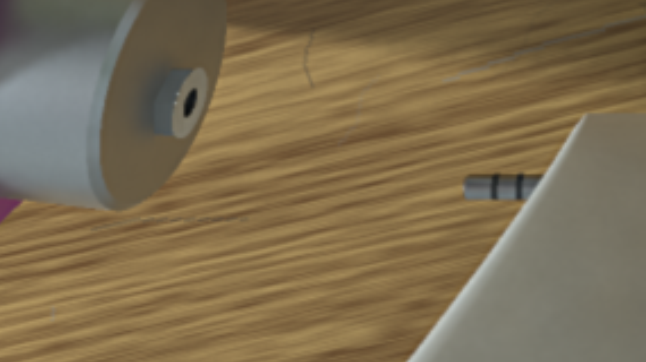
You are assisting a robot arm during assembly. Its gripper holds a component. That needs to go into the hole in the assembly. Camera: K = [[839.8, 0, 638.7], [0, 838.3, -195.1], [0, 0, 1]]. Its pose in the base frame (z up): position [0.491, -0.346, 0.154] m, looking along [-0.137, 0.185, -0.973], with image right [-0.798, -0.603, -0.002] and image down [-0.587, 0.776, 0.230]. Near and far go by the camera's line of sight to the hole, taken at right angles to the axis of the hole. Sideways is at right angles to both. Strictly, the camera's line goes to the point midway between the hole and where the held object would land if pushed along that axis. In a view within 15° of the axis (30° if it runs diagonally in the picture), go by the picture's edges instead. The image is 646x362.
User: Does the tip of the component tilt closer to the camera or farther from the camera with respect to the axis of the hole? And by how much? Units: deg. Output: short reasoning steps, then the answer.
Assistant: If it were straight, the component would be seen about 84° from end-on
It's seen about 79° from end-on
Its tail end leans 84 - 79 = 5° closer to the camera, so its tip points farther from the camera
So: farther, 5°
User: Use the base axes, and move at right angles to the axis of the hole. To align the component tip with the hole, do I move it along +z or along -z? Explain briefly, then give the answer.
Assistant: Move down in the image ≈ -6.8 mm, along [-0.39, 0.69, 0.61]
Move farther from the camera ≈ -1.1 mm, along [-0.30, 0.53, -0.80]
z: -6.8 × 0.61 + -1.1 × -0.8 = -3.3 mm
So: -z
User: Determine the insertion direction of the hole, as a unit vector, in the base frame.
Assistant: [0.87, 0.49, 0.00]
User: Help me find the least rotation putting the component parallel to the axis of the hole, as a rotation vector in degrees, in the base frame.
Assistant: [0, 0, -8]
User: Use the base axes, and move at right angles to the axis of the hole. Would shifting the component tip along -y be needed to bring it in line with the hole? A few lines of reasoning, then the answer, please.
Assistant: Move down in the image ≈ -6.8 mm, along [-0.39, 0.69, 0.61]
Move farther from the camera ≈ -1.1 mm, along [-0.30, 0.53, -0.80]
y: -6.8 × 0.69 + -1.1 × 0.53 = -5.3 mm
So: yes
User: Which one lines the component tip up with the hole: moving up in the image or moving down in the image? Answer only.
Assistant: up
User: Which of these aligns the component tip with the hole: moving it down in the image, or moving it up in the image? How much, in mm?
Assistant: up, 6.8 mm
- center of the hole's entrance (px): [190, 102]
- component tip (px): [463, 186]
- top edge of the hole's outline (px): [194, 88]
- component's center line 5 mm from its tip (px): [498, 186]
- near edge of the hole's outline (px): [184, 101]
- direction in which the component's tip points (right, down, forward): [-1.00, 0.00, 0.00]
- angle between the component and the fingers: 90°
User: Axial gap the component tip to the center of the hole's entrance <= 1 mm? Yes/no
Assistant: no
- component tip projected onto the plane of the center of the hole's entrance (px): [177, 152]
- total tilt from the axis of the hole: 8°
